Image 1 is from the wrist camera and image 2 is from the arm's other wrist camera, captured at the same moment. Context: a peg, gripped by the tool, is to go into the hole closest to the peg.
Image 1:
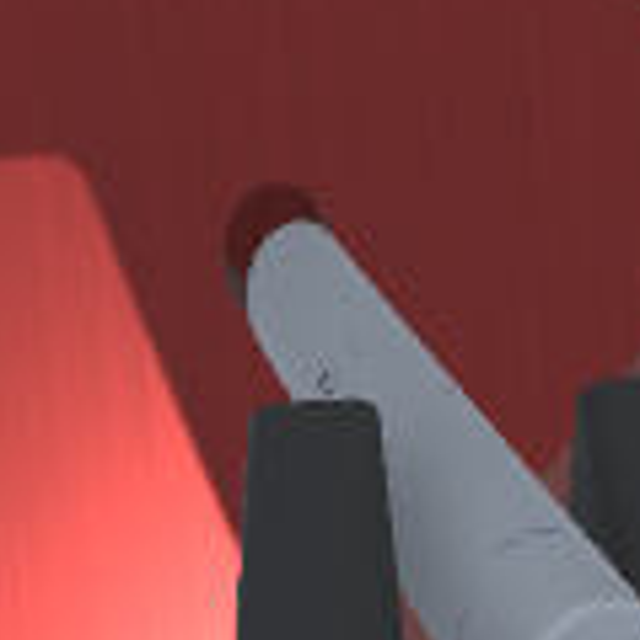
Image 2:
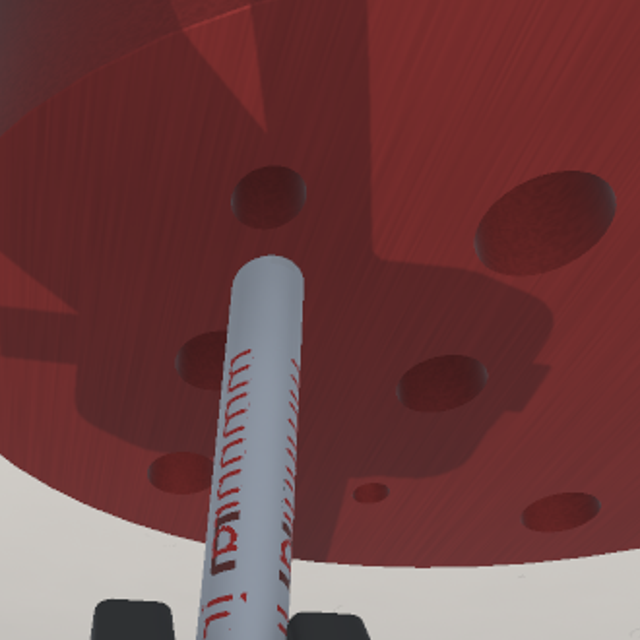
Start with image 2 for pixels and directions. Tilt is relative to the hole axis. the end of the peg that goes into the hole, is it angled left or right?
right
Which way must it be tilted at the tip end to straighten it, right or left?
left
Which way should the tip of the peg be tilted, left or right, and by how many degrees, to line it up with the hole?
Left, 5 degrees
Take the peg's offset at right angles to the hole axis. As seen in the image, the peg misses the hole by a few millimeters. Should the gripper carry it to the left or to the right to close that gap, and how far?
To the right, 0.6 mm
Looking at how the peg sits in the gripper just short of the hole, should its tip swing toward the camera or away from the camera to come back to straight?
Its tip should swing 5° toward the camera.
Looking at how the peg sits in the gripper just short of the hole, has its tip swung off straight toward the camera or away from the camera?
Its tip has swung 5° away from the camera.
